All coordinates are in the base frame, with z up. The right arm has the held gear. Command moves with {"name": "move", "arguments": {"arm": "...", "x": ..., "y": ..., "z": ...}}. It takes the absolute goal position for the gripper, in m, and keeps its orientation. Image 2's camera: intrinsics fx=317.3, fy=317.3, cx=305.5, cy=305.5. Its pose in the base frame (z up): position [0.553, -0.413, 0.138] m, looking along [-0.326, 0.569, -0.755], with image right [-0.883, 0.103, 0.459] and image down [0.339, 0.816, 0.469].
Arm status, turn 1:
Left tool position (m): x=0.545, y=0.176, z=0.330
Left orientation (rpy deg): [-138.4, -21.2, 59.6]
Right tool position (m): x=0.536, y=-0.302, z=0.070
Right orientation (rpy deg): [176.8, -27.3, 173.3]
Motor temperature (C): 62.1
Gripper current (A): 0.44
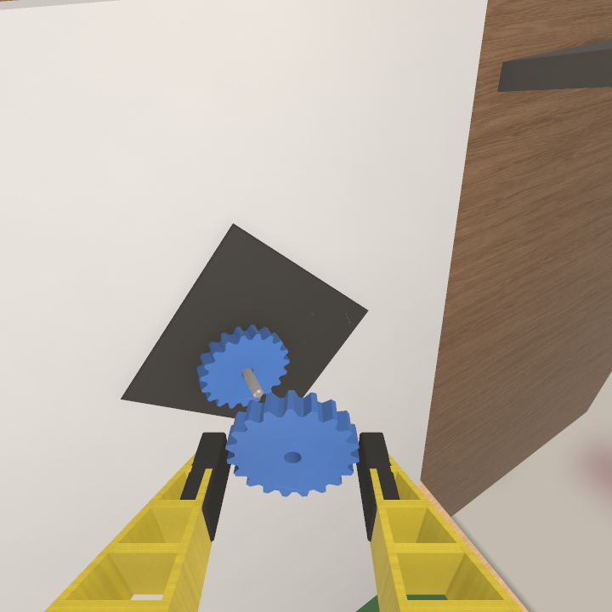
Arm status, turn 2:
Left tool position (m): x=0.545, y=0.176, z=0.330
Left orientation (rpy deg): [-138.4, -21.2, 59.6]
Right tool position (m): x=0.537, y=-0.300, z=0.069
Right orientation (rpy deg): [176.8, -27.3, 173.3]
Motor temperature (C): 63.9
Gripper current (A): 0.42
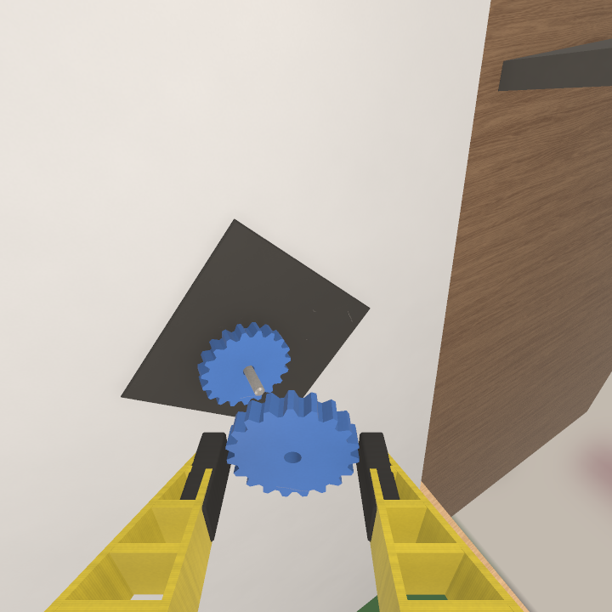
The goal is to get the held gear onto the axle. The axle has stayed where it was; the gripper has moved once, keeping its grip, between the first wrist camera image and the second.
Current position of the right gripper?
x=0.537, y=-0.300, z=0.069
